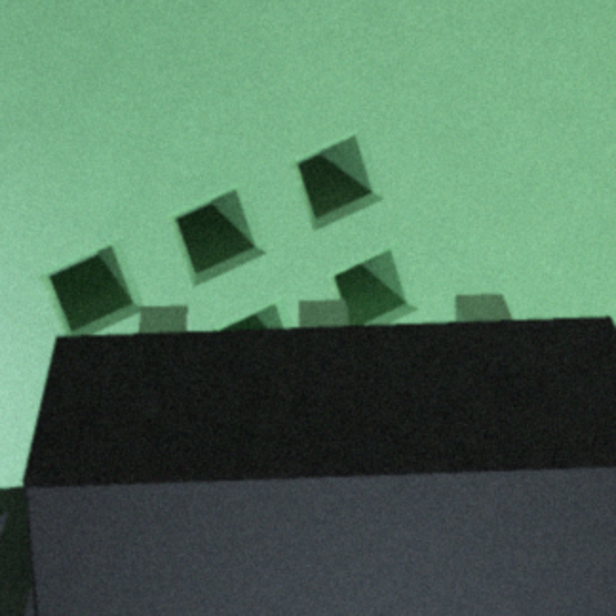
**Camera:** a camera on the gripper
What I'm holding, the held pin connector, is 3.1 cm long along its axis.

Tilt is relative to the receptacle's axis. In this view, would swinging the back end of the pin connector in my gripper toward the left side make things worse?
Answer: Yes

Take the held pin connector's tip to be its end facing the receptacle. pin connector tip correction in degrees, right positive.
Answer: -19

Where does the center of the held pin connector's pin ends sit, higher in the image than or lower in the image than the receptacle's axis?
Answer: Lower

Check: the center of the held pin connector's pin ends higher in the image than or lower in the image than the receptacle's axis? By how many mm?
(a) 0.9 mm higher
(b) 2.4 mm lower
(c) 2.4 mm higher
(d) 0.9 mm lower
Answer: d

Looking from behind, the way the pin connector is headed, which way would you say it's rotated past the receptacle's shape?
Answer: Clockwise.

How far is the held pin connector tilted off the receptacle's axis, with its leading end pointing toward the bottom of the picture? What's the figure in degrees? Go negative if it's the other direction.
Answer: -3

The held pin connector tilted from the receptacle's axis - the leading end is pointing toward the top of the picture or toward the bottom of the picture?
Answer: Up

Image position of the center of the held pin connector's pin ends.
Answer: [323, 391]

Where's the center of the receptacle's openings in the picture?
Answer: [238, 292]

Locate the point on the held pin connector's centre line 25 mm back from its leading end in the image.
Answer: [349, 593]

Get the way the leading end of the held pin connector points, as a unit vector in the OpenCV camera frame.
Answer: [0.00, -0.29, 0.96]

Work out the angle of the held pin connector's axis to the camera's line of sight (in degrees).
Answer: 30°

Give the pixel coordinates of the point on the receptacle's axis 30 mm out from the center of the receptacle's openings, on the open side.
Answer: [380, 448]

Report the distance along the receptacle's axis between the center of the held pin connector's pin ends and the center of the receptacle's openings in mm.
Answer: 18.8 mm

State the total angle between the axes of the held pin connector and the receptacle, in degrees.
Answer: 19°
